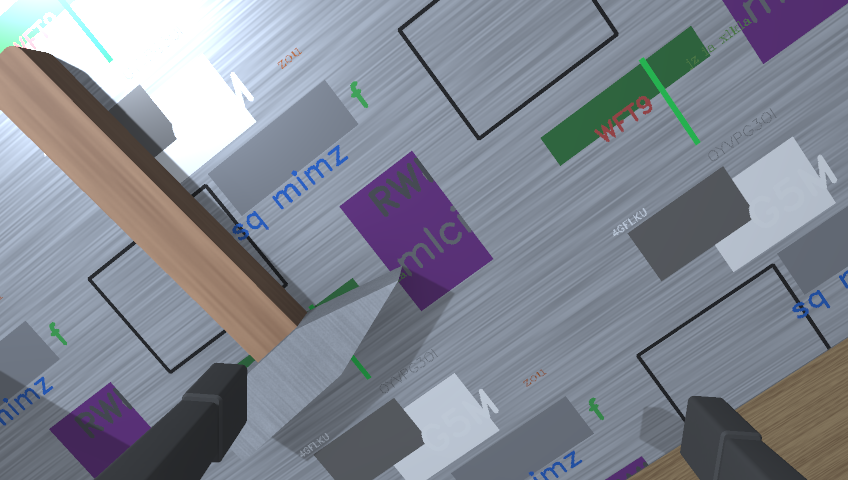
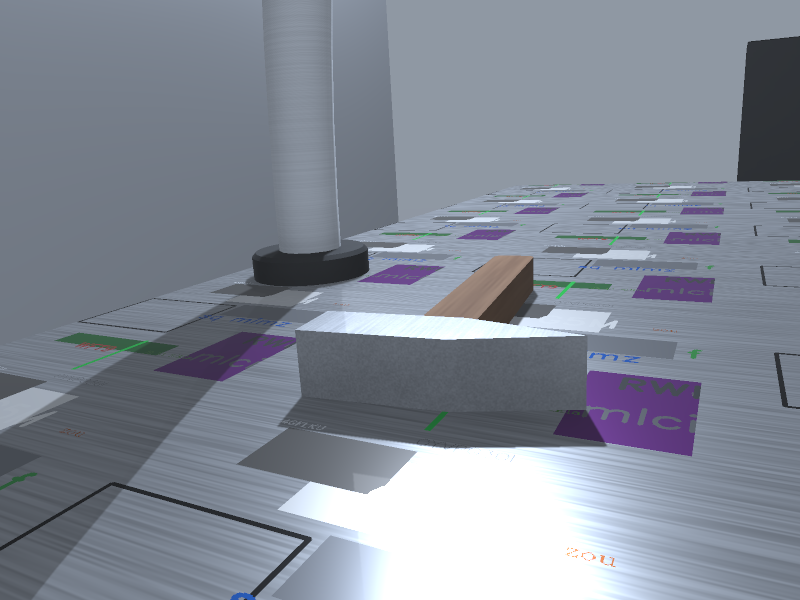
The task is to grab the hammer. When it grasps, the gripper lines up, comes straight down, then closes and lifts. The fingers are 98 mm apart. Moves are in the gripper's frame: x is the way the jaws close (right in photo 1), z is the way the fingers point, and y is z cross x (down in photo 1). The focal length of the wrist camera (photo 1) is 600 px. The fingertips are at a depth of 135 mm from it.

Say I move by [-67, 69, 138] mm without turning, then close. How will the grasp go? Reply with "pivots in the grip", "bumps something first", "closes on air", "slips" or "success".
pivots in the grip

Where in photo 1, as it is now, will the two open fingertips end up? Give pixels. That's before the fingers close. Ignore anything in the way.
[196, 394] and [402, 408]

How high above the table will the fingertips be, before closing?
13 mm

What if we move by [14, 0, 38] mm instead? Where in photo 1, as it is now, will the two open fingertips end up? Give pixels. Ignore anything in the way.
[336, 340] and [677, 363]

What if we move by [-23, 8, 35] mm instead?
[207, 361] and [550, 385]

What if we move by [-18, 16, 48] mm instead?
[236, 369] and [552, 391]

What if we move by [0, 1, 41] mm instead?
[291, 336] and [626, 359]
